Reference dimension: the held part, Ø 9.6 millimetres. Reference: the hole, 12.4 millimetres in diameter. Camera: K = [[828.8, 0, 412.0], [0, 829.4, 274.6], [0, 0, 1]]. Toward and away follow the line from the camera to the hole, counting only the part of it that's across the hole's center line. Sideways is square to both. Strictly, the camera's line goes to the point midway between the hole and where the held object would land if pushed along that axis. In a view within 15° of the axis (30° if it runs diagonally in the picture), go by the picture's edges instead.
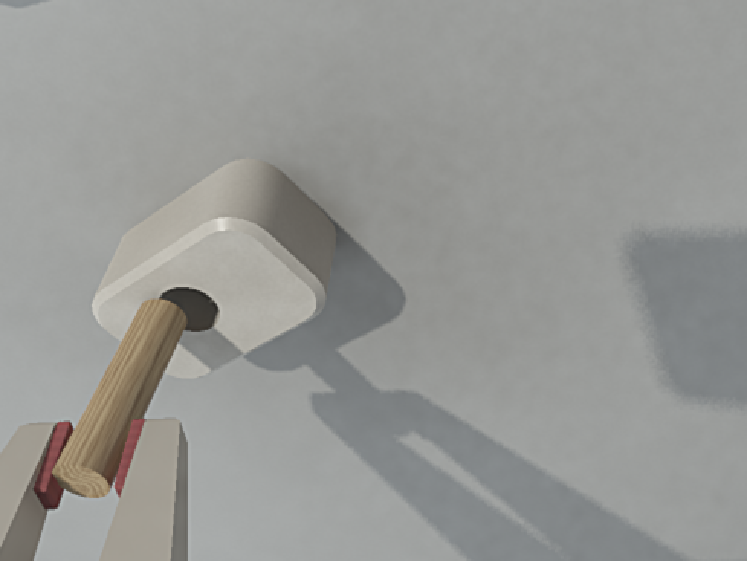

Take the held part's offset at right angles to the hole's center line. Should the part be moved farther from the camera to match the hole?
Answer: No

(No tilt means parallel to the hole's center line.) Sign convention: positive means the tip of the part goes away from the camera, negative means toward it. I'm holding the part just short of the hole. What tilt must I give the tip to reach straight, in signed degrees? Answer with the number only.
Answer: 2

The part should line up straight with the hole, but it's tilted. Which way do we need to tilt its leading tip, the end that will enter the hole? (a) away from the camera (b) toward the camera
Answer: a

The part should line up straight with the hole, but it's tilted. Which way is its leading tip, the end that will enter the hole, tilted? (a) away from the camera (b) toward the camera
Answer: b

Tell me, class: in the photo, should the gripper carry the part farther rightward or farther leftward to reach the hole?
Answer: It should carry it farther rightward.

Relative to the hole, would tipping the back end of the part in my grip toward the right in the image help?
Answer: Yes
